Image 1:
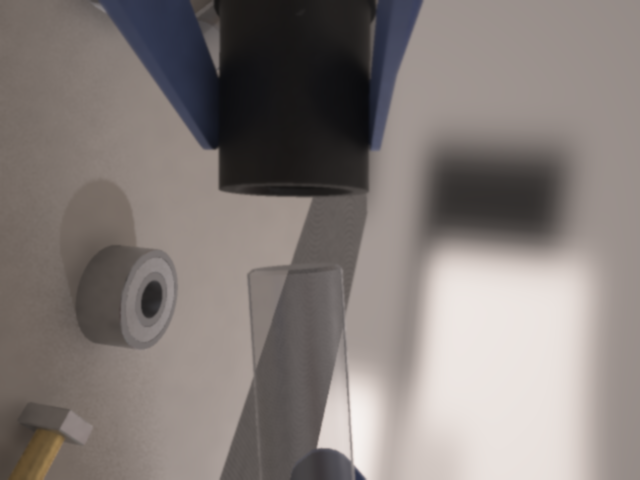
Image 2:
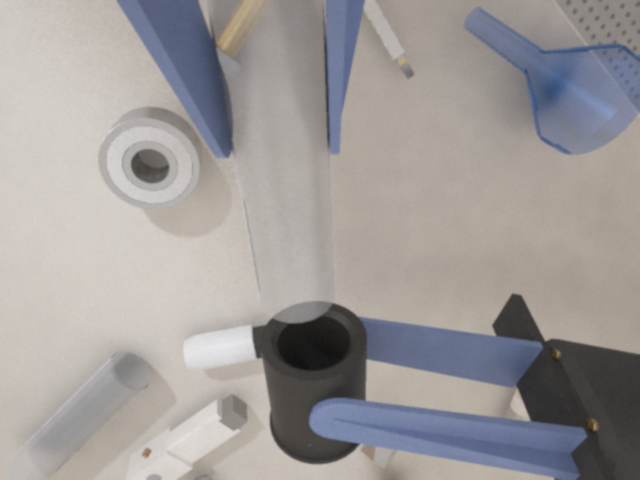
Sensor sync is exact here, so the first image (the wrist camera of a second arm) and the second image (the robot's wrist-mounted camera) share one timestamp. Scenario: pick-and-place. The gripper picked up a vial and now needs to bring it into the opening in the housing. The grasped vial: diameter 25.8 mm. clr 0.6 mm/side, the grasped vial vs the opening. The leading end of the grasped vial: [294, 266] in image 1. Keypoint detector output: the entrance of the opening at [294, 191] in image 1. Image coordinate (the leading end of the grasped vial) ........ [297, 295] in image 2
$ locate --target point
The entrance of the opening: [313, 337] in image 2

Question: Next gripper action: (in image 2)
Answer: Swing the vial's rear end 4° away from the viewer, pivoting on its leading end. Shift the vial 4.6 mm to the right and 0.6 mm toward the viewer. Then guide it straight in.
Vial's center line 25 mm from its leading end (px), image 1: [300, 358]
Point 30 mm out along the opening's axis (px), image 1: [293, 305]
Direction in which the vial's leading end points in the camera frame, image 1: [-0.06, -1.00, -0.02]
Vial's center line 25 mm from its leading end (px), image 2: [291, 238]
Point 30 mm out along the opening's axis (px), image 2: [309, 272]
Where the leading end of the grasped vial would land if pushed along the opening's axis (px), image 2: [301, 337]
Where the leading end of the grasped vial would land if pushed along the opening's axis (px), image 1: [295, 193]
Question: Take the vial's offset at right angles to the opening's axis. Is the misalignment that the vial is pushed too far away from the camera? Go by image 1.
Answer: Yes
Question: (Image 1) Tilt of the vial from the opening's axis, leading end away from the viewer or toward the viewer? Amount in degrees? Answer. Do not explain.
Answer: 0°
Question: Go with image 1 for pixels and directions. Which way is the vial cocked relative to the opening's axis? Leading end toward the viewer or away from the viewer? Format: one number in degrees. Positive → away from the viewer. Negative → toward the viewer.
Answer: 0
